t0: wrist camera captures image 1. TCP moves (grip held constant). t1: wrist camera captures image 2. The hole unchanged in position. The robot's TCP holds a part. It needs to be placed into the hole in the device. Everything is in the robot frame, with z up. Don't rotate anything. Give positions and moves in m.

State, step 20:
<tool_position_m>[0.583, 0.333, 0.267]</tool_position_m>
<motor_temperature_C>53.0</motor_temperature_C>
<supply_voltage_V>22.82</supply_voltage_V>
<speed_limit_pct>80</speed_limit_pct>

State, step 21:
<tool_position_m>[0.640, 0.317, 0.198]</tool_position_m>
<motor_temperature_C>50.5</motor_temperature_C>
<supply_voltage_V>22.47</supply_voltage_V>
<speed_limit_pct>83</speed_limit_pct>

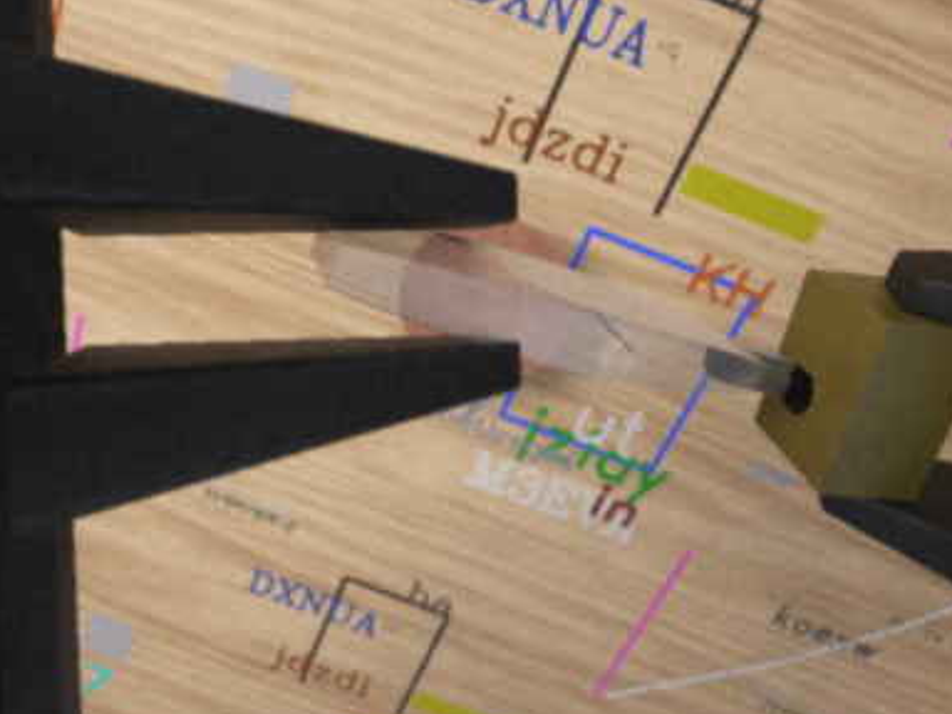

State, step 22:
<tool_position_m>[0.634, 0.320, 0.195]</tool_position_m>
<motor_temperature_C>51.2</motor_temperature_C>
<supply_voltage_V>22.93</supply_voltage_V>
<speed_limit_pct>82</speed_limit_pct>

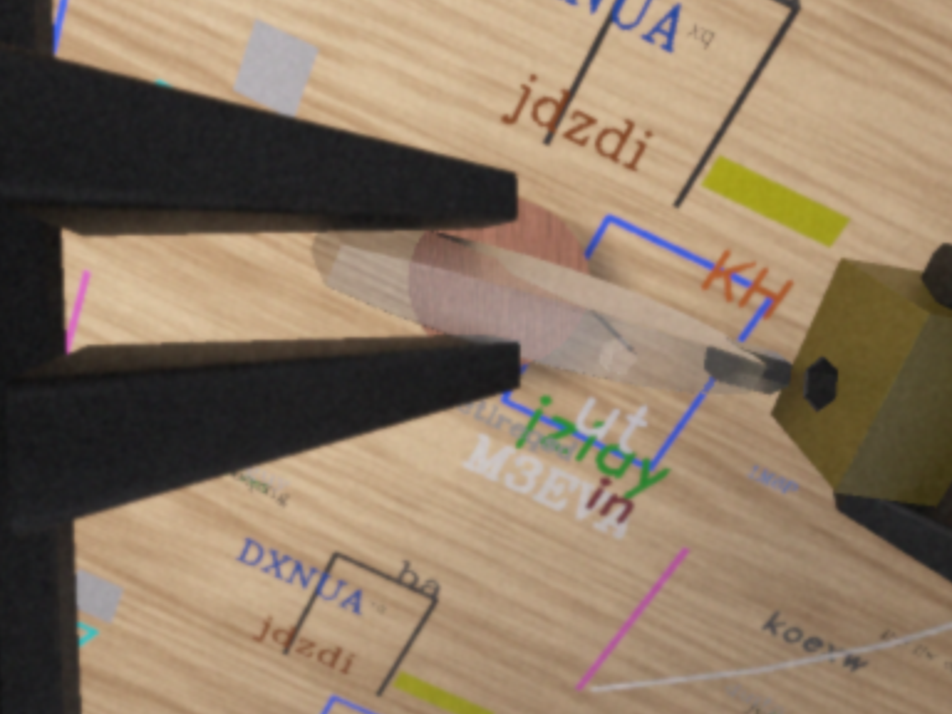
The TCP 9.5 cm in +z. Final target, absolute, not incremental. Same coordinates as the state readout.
[0.634, 0.320, 0.290]
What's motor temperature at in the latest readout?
51.2 C
